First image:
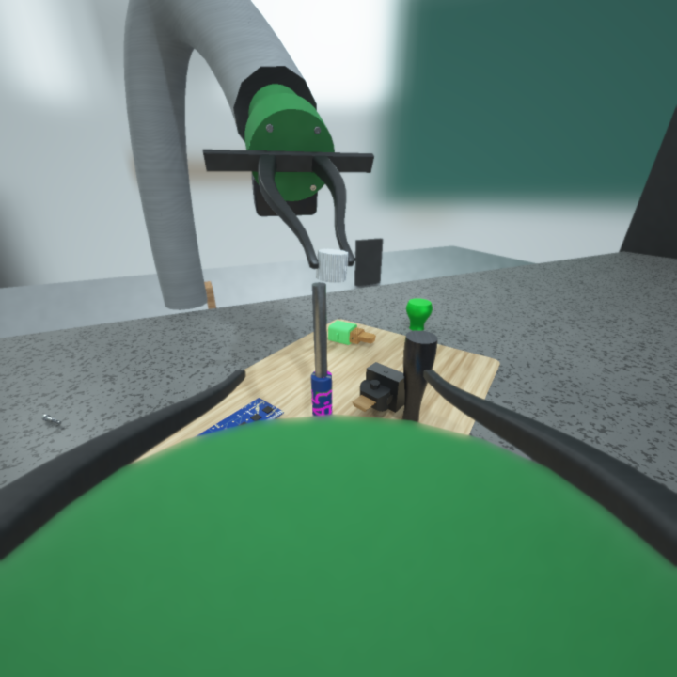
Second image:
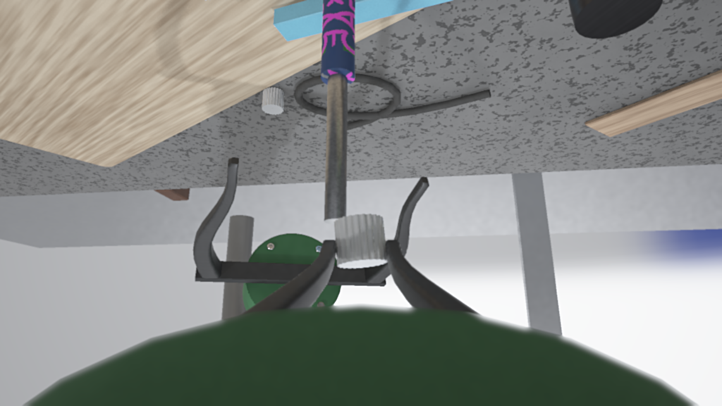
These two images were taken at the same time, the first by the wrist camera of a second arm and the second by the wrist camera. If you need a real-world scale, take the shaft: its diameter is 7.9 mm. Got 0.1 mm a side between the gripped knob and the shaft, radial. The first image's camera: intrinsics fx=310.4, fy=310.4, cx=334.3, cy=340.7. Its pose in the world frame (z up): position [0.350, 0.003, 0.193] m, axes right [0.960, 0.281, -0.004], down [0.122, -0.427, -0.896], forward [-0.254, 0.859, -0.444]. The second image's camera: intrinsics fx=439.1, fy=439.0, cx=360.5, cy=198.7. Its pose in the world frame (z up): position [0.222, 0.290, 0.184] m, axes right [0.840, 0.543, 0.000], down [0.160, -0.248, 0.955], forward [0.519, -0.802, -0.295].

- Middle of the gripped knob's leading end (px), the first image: [330, 278]
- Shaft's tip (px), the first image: [318, 284]
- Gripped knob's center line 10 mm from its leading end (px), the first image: [332, 260]
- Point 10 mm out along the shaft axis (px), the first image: [318, 265]
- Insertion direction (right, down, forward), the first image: [0.00, 0.90, 0.44]
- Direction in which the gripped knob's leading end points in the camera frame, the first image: [-0.09, 0.90, 0.42]
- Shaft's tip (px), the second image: [335, 221]
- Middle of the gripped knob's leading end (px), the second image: [358, 220]
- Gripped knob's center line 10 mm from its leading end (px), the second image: [361, 249]
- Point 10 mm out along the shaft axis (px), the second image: [334, 249]
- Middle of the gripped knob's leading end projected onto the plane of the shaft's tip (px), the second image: [358, 217]
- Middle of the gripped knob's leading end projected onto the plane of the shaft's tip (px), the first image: [330, 280]
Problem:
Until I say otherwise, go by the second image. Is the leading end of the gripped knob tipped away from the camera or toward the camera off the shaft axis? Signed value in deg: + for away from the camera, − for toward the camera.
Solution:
0
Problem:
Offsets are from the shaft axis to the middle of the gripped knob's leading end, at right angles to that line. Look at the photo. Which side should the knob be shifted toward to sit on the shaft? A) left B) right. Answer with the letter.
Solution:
A
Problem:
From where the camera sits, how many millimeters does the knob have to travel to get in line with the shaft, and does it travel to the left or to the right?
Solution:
8.1 mm, to the left
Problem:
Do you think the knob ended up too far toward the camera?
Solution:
Yes
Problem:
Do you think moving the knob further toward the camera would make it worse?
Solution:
Yes
